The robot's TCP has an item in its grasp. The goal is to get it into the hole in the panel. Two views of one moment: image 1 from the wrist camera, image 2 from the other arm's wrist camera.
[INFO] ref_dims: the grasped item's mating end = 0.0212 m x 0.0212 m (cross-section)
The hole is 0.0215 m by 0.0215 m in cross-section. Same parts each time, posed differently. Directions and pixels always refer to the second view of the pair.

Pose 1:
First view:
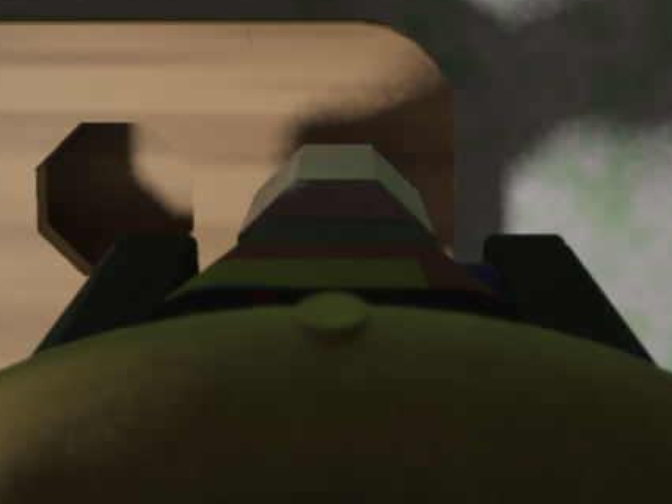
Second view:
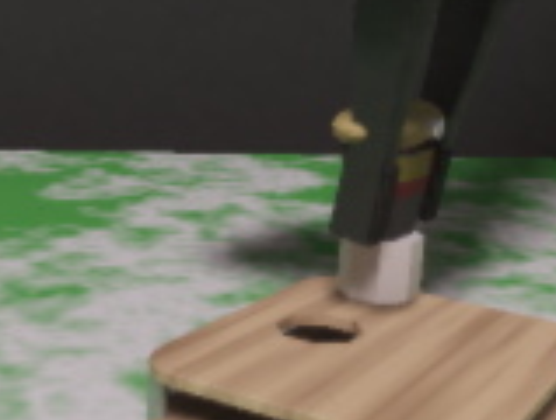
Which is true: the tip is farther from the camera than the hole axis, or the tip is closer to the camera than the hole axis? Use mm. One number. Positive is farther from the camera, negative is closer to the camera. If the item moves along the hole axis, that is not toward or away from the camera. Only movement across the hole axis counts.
27
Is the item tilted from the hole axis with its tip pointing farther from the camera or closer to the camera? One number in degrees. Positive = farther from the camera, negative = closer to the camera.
0
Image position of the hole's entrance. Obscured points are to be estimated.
[319, 328]

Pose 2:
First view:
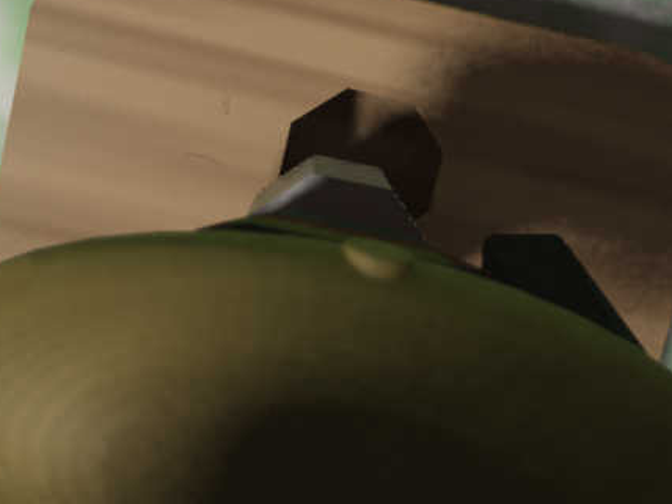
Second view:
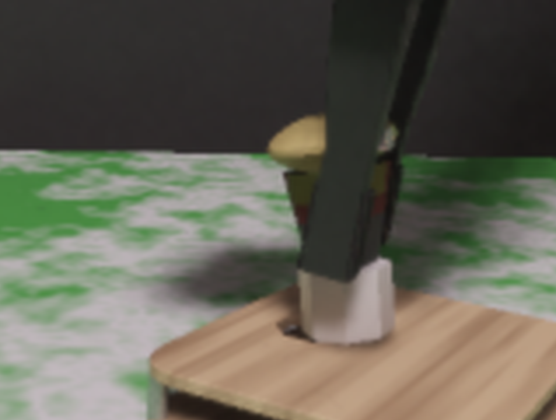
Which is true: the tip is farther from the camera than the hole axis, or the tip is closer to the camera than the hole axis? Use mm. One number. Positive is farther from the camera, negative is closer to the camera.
-6
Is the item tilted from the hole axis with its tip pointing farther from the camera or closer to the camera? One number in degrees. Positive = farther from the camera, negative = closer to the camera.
-4
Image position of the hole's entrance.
[319, 328]

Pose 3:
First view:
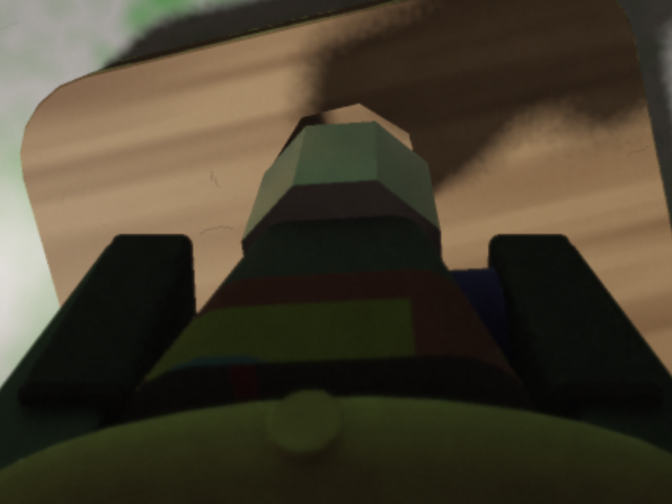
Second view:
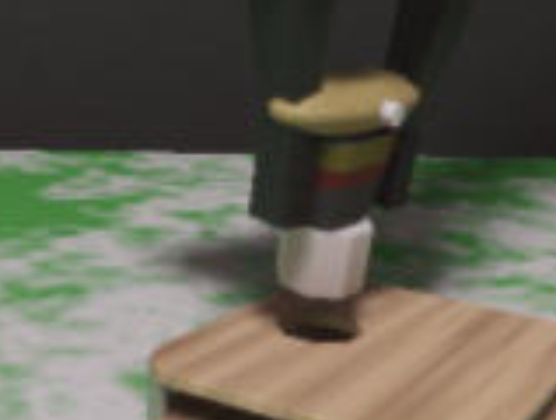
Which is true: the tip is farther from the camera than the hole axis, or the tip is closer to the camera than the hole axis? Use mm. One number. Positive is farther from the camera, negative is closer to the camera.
1
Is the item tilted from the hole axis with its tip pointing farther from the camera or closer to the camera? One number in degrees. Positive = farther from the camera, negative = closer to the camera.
8
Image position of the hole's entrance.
[319, 328]

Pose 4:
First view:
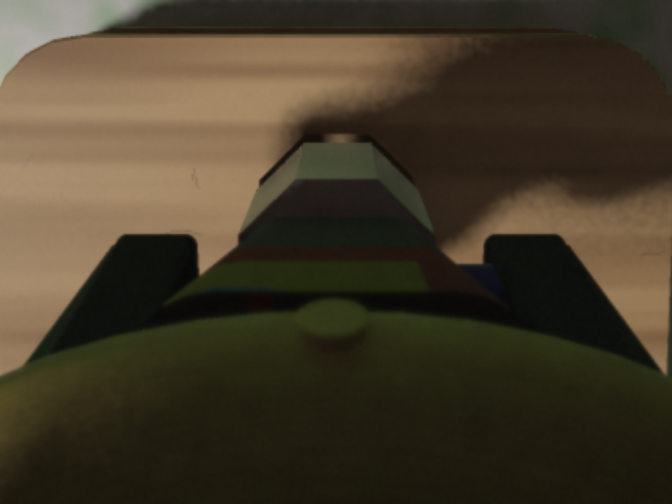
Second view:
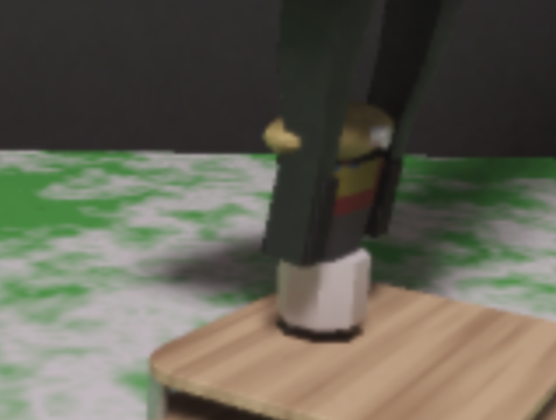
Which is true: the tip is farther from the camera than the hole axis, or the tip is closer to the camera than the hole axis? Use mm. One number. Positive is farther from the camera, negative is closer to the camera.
0
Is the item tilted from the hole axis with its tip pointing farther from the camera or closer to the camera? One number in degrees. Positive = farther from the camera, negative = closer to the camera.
0
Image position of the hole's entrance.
[319, 328]

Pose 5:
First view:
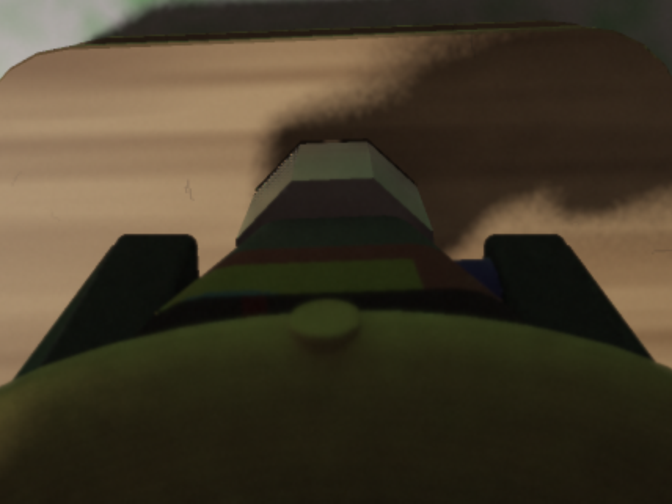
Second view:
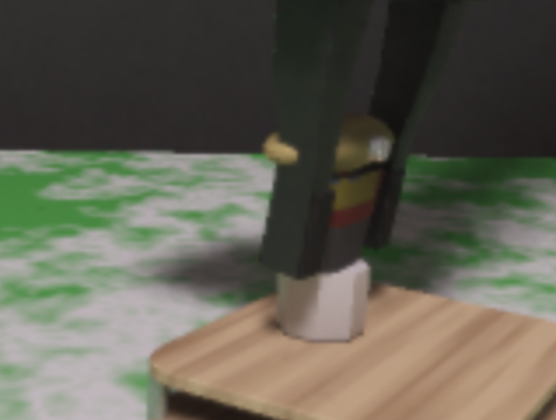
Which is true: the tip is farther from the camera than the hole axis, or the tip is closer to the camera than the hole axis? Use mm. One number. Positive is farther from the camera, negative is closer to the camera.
0
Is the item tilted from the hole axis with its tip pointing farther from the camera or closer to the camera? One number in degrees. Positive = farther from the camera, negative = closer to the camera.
0
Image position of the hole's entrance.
[319, 328]

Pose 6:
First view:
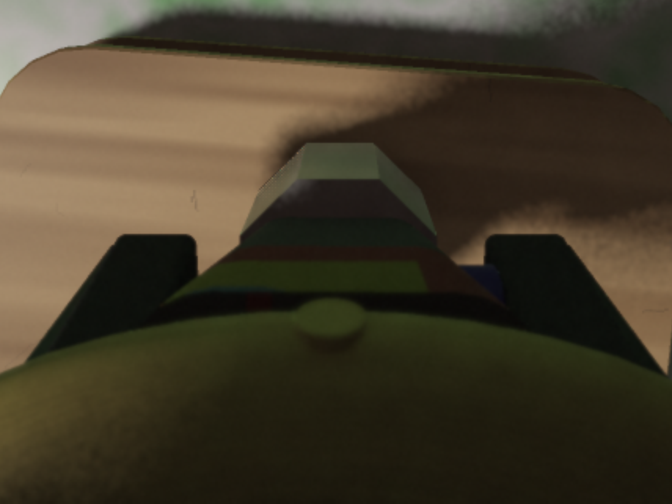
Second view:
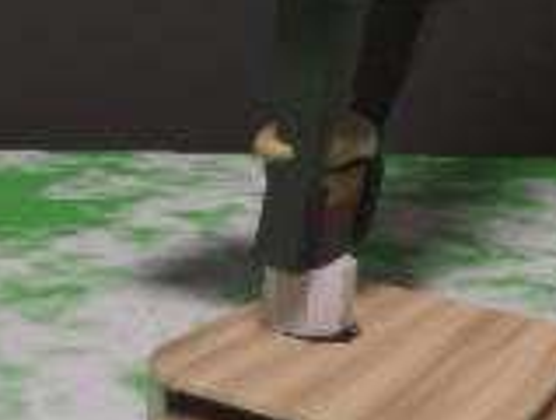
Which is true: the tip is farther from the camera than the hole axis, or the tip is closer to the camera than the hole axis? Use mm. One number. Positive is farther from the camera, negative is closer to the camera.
2
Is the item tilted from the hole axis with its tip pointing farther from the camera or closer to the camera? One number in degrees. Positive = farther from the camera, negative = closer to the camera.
0
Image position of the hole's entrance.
[319, 328]
